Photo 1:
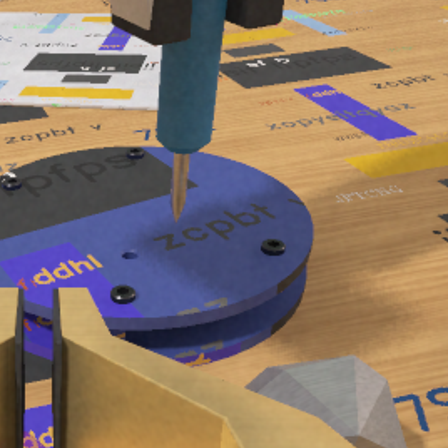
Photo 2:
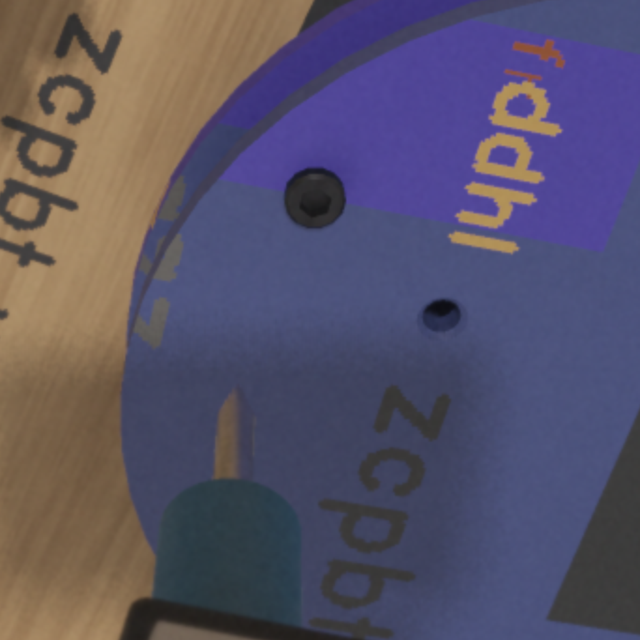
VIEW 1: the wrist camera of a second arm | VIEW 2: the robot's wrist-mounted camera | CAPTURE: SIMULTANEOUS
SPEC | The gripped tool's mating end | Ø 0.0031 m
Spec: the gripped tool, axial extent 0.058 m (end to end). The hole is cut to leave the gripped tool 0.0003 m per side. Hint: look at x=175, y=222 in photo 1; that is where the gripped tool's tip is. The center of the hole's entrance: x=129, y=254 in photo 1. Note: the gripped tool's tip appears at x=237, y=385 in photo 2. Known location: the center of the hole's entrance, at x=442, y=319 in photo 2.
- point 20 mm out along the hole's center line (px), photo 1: x=130, y=177
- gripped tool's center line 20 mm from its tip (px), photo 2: x=229, y=547
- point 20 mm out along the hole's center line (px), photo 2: x=471, y=448
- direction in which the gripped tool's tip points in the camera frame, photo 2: [0.04, -0.54, 0.84]
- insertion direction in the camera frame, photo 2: [0.00, -0.54, 0.84]
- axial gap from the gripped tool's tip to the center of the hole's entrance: 18.5 mm
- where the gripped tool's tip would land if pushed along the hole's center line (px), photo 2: x=235, y=270
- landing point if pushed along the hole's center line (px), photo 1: x=172, y=297
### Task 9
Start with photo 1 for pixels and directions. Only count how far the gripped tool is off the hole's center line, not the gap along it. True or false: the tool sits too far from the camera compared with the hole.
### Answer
False
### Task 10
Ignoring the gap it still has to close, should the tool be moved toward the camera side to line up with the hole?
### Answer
No
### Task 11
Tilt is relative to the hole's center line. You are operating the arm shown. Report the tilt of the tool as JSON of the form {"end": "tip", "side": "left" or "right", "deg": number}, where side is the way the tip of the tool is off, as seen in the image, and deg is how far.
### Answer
{"end": "tip", "side": "left", "deg": 2}
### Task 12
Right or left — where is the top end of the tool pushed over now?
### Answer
It is pushed over to the right.
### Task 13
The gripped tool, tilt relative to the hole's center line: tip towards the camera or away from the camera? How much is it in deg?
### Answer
away, 1 degree
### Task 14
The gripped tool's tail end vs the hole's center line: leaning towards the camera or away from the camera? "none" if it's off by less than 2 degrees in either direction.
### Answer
none
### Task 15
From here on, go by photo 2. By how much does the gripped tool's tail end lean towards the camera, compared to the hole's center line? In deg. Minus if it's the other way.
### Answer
0
